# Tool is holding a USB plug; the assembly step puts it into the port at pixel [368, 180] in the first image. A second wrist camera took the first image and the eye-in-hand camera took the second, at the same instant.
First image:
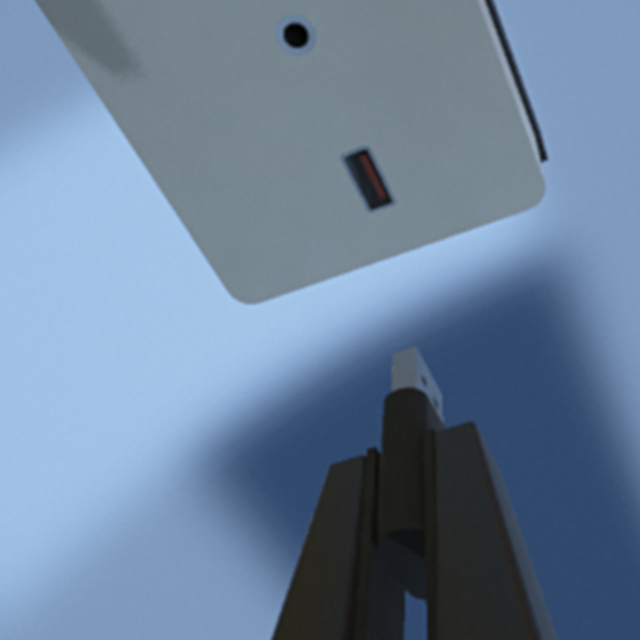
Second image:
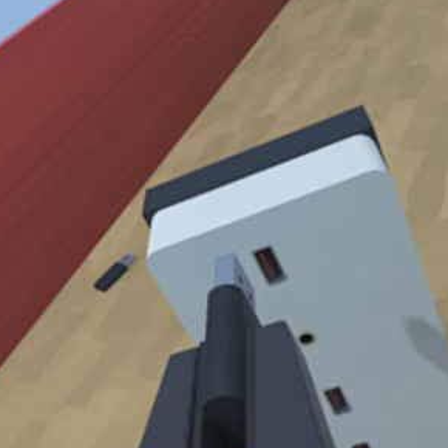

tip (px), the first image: (417,374)
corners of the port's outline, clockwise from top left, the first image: (342,157), (366,147), (393,202), (370,211)
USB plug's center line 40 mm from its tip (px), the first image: (418,565)
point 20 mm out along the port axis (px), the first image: (359,232)
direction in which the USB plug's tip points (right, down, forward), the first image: [0.00, -0.54, 0.84]
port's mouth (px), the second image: (269,266)
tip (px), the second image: (235,274)
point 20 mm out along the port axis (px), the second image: (275,314)
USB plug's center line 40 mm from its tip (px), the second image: (234,425)
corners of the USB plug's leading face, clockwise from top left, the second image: (214,257), (234,250), (255,290), (236,296)
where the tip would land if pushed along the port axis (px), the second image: (232,199)
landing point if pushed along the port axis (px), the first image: (421,275)

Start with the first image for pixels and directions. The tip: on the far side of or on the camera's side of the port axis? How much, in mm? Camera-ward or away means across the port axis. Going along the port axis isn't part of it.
far side, 20.8 mm

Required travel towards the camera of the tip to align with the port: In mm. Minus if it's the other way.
20.8

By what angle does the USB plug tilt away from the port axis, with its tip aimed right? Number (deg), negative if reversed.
-2

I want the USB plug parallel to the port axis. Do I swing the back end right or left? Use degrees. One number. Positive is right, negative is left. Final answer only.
-2

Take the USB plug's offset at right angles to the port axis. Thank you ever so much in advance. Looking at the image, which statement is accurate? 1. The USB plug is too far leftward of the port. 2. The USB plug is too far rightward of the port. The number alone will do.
2

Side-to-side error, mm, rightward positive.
12.5 mm

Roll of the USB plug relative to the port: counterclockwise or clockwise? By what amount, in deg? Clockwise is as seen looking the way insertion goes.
0°
